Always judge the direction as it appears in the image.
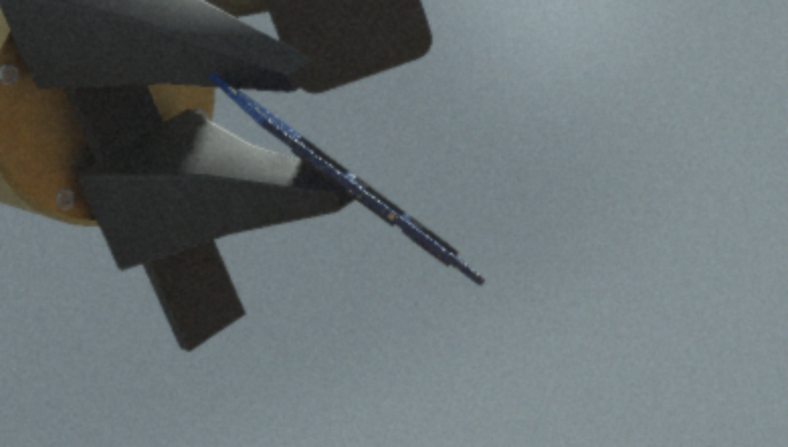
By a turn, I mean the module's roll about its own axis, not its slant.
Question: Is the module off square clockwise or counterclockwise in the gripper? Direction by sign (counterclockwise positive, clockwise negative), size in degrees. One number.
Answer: 30

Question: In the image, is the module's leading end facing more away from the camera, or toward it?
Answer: toward
